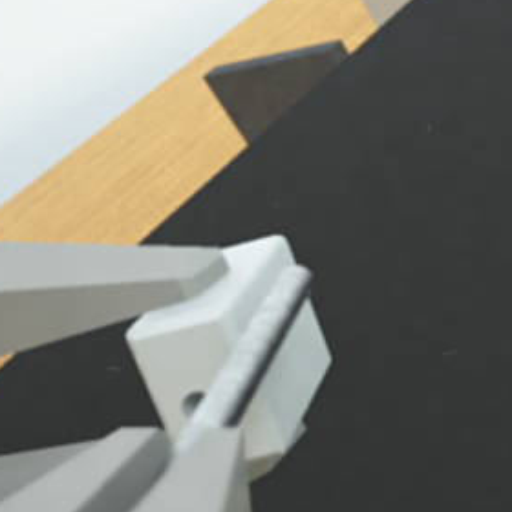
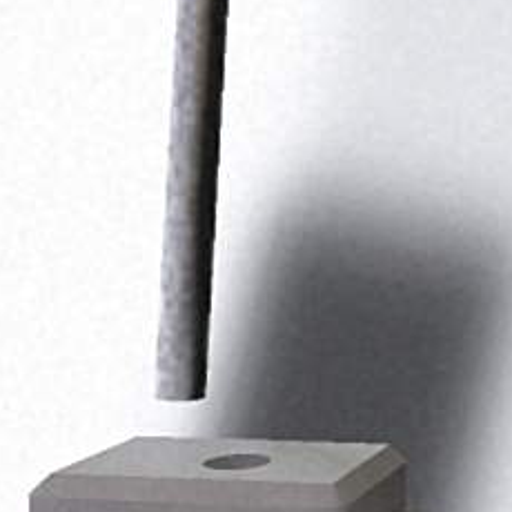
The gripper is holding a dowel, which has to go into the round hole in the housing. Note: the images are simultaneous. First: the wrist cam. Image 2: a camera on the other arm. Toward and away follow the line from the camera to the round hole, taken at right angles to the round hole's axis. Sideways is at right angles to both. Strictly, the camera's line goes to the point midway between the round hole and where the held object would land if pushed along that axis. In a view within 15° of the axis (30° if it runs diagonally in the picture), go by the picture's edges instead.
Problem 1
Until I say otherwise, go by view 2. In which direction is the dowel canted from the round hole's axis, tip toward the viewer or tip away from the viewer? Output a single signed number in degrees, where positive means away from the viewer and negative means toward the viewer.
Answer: +2
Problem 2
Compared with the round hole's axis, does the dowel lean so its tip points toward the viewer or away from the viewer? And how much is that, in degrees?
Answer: away, 2 degrees
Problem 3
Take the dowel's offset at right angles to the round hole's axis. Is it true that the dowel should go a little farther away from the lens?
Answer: No
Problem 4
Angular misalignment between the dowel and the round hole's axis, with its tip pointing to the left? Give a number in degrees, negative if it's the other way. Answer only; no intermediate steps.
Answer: +3
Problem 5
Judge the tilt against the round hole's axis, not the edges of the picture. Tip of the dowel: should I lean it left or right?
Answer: Right.
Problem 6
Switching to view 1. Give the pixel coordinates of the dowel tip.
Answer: [296, 281]
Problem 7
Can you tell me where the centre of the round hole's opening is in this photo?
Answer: [199, 407]
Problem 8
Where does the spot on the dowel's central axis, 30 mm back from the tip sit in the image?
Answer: [237, 383]
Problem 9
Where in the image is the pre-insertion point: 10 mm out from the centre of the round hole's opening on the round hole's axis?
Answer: [176, 440]
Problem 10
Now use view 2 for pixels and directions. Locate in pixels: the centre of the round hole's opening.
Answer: [237, 461]
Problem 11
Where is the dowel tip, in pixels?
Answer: [179, 396]
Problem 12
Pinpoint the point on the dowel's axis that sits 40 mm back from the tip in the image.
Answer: [201, 21]
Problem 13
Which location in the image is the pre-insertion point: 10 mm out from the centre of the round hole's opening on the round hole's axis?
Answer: [238, 349]
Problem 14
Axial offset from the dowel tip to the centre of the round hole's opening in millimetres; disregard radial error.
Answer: 0.9 mm
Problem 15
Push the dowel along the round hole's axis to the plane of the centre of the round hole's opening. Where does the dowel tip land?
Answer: [179, 404]
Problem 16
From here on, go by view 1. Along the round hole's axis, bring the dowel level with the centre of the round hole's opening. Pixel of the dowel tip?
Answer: [298, 278]
